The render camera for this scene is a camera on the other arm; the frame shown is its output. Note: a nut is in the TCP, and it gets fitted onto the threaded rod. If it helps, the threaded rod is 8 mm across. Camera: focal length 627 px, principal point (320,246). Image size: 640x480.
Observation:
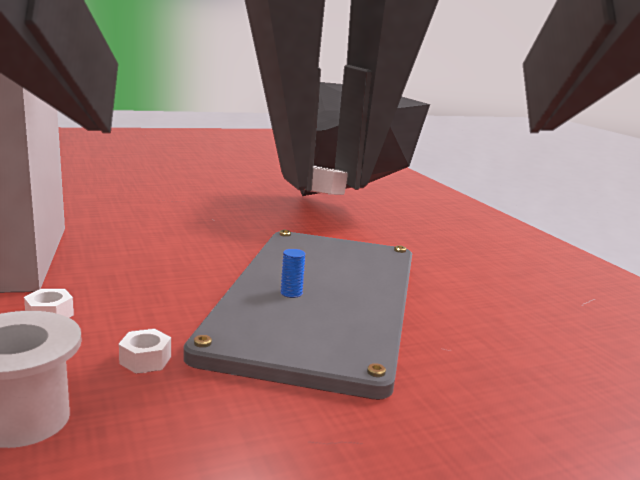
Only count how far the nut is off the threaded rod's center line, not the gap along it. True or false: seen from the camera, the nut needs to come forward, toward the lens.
False
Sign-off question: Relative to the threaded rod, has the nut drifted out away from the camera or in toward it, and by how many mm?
In toward the camera, 20 mm
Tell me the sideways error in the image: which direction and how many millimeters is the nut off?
Right, 7 mm
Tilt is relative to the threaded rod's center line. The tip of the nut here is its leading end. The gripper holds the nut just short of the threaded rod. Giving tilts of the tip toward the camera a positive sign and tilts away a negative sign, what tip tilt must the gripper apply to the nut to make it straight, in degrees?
-11°
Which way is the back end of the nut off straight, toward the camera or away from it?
Away from the camera, by 11°.
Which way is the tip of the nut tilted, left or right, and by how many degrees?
Left, 5 degrees
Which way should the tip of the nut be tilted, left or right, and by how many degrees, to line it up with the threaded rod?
Right, 5 degrees
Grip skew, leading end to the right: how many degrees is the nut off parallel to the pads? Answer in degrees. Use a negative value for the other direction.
-8
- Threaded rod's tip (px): (294,252)
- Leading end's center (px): (320,191)
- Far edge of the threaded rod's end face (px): (294,248)
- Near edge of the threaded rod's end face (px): (293,256)
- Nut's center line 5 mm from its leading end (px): (322,174)
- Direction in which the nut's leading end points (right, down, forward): [-0.16, 0.97, 0.16]
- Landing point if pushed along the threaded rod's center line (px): (312,276)
